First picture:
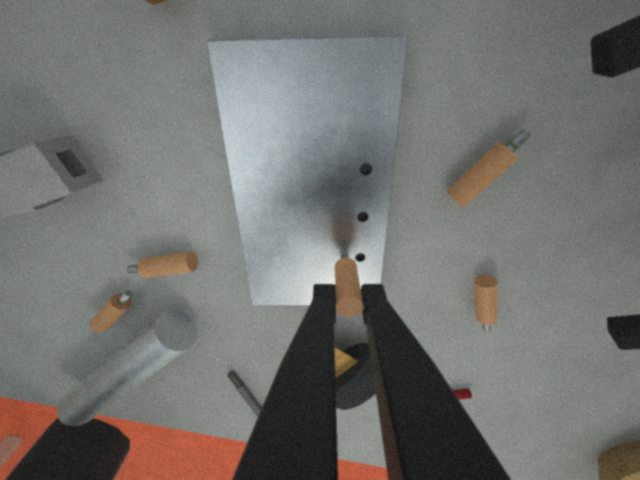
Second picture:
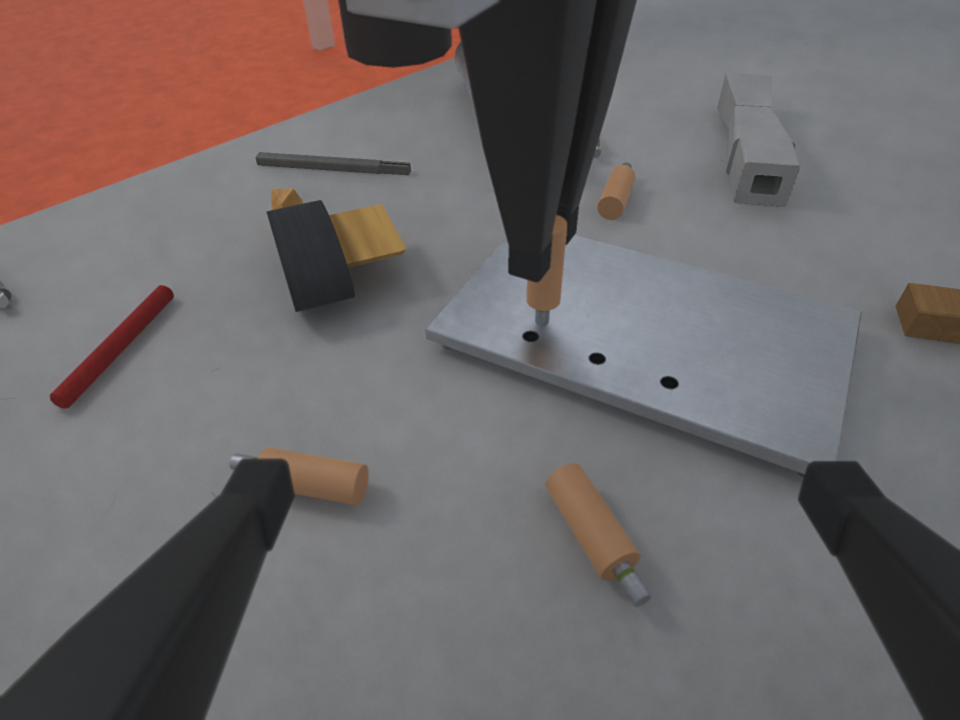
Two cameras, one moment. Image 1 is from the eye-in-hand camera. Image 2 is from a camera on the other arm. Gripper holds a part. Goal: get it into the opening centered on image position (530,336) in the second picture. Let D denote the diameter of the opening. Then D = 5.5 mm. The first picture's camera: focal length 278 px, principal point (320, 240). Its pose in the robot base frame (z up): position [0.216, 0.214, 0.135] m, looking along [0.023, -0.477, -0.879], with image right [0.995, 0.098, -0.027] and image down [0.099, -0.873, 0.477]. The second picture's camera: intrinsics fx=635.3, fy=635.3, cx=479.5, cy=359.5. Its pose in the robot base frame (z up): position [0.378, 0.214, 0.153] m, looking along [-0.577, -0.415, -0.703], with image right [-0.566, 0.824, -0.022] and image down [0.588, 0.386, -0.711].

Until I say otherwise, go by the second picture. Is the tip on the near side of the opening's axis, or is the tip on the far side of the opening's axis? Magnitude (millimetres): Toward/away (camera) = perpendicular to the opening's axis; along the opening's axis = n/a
8 mm to the far side
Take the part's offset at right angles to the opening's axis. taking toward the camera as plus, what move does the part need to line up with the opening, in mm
+8 mm
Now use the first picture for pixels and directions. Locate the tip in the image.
(344, 257)
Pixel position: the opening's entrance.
(360, 257)
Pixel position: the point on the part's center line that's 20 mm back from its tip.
(346, 279)
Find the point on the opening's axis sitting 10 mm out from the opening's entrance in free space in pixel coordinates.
(362, 268)
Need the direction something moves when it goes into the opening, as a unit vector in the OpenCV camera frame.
[0.03, -0.48, 0.88]
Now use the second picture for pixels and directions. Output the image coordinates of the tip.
(542, 321)
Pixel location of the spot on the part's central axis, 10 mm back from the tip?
(543, 298)
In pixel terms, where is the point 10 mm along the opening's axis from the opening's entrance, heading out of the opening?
(531, 313)
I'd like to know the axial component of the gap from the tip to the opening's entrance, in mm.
0
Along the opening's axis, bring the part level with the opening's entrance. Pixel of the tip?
(541, 321)
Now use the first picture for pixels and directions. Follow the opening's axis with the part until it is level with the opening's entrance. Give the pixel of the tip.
(344, 256)
